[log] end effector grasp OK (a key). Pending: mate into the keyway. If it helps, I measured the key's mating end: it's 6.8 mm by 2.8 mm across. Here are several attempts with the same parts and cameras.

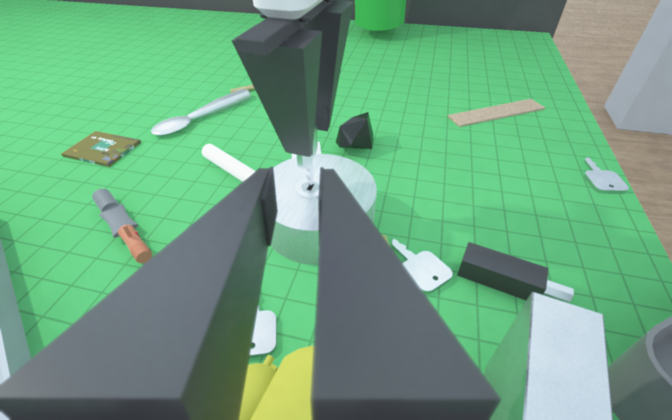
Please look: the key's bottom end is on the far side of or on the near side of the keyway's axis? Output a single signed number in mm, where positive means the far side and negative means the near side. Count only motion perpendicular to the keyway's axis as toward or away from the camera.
0.0
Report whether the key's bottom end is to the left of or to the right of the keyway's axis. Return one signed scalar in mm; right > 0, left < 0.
0.0

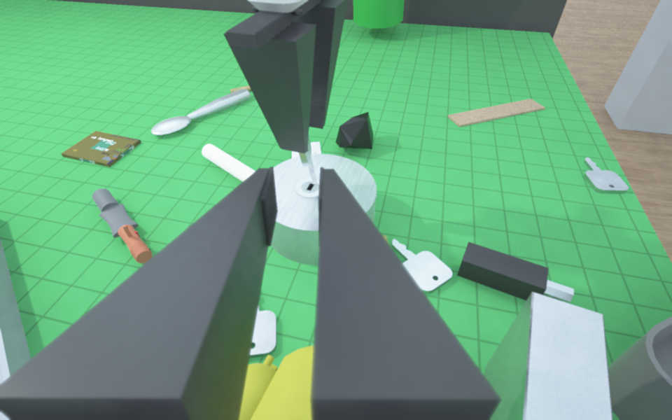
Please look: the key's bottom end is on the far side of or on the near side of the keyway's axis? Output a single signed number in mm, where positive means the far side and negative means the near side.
-3.5
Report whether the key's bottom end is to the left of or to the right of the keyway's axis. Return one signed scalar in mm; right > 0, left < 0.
3.6

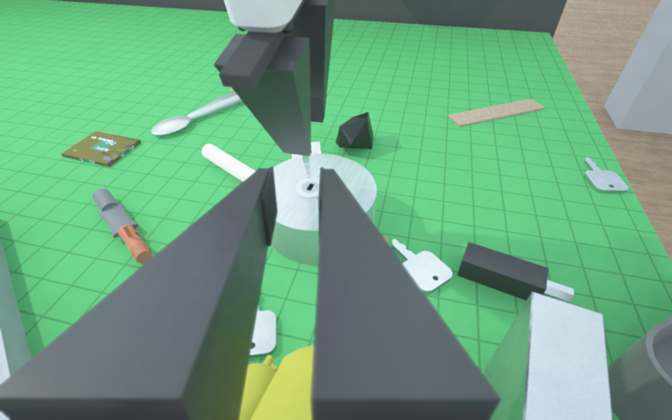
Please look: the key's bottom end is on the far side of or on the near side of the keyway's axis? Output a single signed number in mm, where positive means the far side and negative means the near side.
-1.8
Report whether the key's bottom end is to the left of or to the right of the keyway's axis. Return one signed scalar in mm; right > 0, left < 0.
-0.3

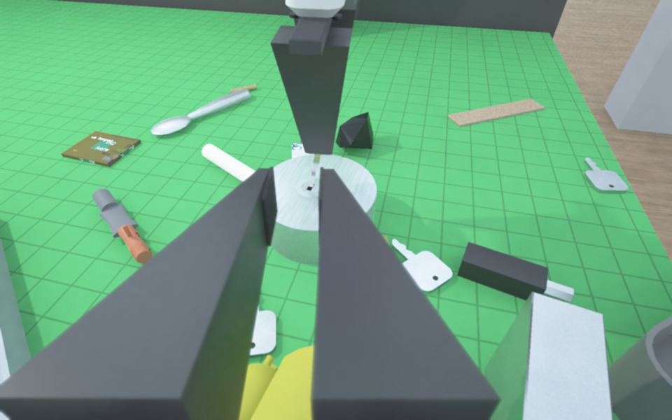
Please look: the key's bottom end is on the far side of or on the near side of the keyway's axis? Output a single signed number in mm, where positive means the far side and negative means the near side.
-4.3
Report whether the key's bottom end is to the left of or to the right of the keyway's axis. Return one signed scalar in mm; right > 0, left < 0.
0.4

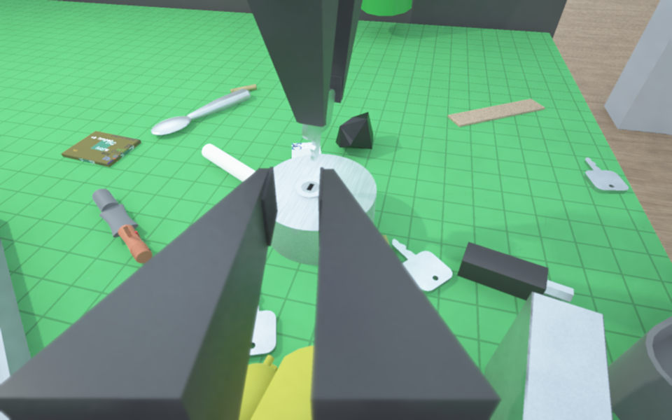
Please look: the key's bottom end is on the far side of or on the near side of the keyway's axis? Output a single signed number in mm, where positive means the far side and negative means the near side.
-1.5
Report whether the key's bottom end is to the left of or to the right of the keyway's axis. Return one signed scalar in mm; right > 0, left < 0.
3.3
